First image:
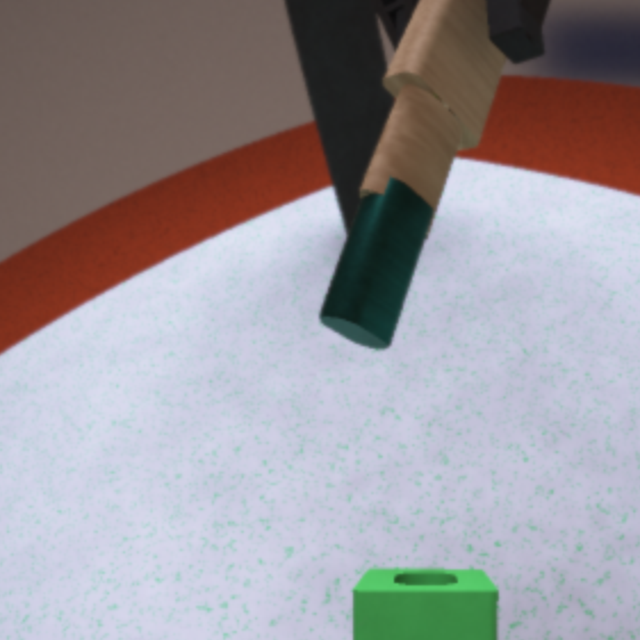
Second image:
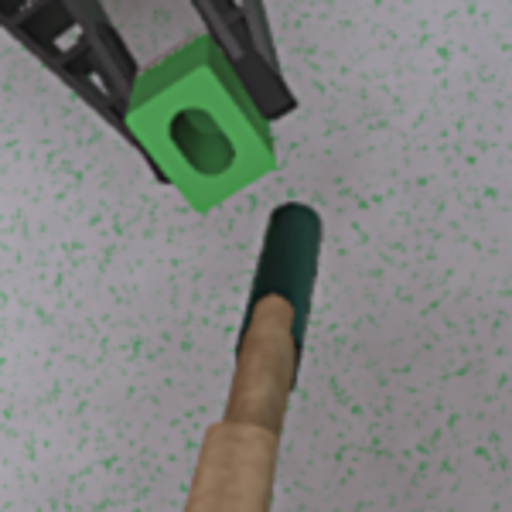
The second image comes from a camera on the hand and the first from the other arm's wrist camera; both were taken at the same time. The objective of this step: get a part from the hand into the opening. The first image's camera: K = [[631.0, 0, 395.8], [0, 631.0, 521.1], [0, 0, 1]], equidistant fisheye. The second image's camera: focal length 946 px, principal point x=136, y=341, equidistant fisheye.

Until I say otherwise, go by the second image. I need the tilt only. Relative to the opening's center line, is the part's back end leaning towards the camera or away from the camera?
away
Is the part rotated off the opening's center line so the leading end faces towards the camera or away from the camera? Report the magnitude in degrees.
11° towards
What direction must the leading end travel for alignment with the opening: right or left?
left
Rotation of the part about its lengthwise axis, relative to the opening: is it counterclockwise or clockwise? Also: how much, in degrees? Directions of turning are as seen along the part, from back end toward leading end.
37° clockwise
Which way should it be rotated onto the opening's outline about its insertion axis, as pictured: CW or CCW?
CCW
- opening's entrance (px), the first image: x=425, y=578
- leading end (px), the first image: x=354, y=333
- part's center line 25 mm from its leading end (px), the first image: x=409, y=176
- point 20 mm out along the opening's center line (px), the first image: x=426, y=406
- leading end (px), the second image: x=294, y=237
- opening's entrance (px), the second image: x=201, y=142
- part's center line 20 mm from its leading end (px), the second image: x=268, y=354
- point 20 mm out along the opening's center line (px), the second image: x=200, y=197
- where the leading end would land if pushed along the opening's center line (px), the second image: x=278, y=144
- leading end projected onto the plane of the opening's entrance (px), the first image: x=353, y=570
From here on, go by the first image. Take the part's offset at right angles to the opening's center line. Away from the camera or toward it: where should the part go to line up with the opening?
Toward it
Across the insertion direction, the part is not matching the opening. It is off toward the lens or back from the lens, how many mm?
Back from the lens, 7 mm.
